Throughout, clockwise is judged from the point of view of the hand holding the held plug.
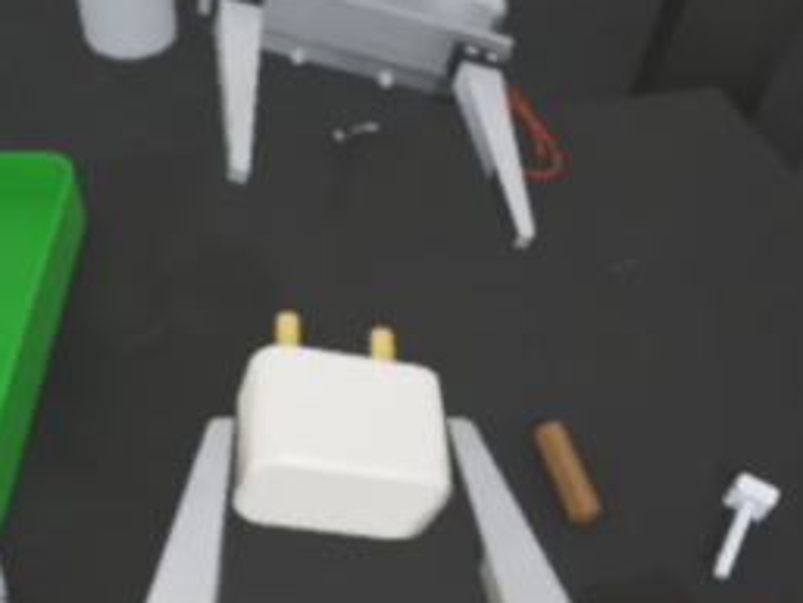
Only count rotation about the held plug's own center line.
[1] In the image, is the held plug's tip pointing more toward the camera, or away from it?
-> away
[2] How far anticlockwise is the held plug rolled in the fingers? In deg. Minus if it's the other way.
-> -14.0
